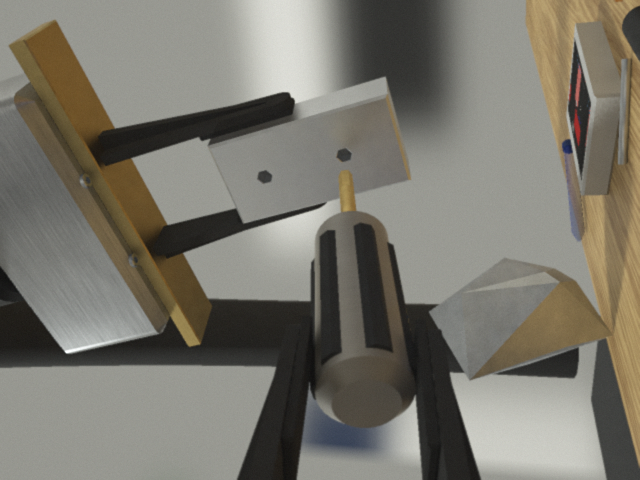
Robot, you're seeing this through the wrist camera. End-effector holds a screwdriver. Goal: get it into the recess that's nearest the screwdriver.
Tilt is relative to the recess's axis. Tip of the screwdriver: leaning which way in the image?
Left

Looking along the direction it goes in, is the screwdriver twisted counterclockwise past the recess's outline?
No.

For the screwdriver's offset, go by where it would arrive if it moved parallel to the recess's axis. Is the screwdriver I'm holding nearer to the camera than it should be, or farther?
It's farther than it should be.

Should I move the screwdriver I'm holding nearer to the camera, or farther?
I should move it nearer.
